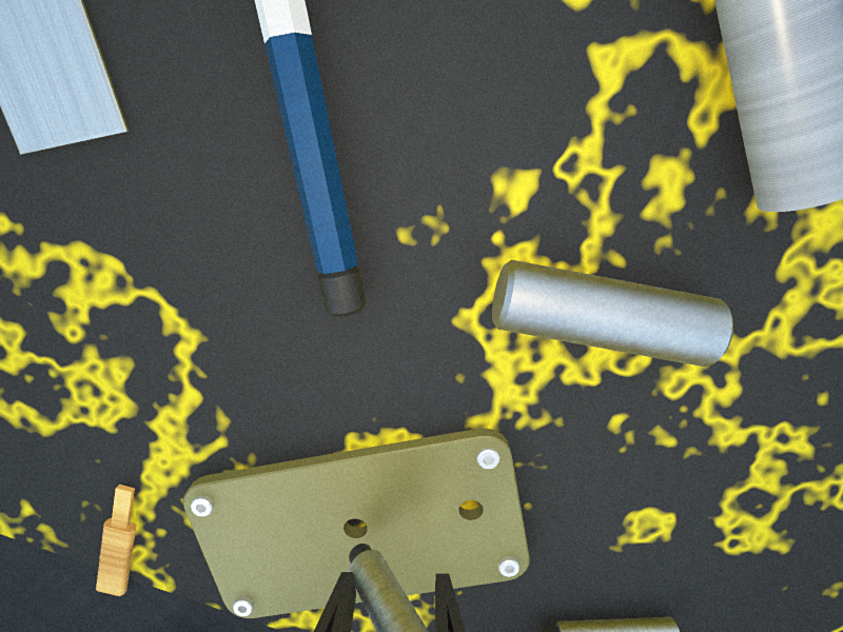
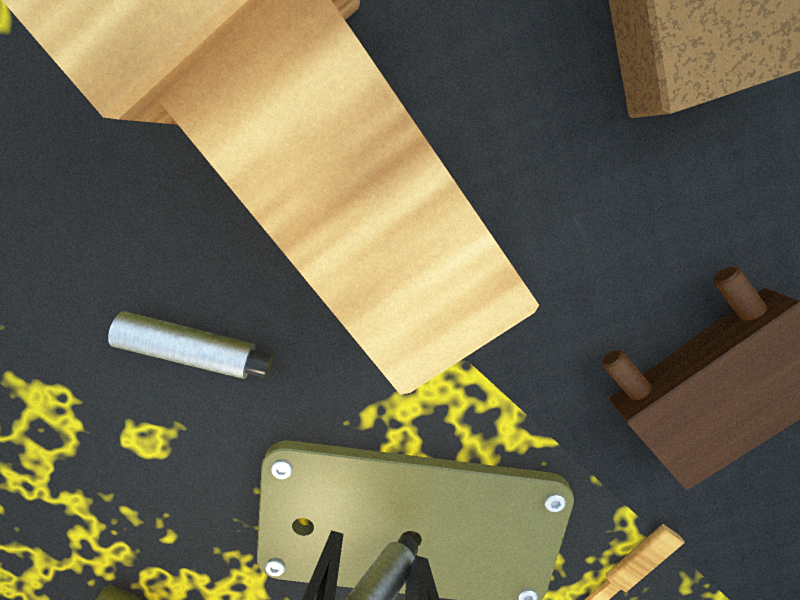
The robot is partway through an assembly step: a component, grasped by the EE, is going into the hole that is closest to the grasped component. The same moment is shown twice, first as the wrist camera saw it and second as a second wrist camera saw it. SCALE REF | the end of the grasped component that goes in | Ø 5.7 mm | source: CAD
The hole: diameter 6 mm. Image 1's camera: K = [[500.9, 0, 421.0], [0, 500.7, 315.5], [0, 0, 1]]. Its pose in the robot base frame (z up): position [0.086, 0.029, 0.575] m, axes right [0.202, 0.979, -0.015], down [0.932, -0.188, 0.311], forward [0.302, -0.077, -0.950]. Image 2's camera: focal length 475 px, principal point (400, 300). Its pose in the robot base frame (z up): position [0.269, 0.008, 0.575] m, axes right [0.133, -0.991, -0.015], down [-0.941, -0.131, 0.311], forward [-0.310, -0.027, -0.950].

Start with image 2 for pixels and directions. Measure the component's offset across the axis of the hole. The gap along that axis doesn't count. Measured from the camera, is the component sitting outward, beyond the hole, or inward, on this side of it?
Inward
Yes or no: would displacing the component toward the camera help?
No
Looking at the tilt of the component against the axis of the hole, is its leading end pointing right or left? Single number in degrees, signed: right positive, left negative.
27
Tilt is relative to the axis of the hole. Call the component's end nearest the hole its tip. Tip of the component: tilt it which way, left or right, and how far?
27° to the left
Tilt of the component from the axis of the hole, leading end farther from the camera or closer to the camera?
Farther
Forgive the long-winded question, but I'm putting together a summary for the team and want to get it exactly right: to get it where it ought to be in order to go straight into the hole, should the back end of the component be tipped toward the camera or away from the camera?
Away
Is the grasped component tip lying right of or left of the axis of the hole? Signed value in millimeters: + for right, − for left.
-0.5
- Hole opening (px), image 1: (355, 528)
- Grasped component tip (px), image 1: (359, 553)
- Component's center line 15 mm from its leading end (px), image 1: (383, 597)
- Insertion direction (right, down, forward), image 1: [0.02, -0.31, 0.95]
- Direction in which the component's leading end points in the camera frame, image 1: [-0.45, -0.21, 0.87]
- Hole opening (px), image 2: (410, 539)
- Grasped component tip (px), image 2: (408, 545)
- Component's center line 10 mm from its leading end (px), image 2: (389, 572)
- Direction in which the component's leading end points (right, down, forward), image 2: [0.47, -0.20, 0.86]
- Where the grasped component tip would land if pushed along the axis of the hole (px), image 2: (408, 529)
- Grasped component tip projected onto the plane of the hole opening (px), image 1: (362, 538)
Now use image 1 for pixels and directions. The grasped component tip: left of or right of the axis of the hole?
Right
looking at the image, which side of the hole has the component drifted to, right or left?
right
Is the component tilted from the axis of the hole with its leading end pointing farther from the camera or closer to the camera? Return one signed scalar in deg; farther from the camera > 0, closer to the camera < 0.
10
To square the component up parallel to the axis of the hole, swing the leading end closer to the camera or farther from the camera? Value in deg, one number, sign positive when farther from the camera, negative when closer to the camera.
-10
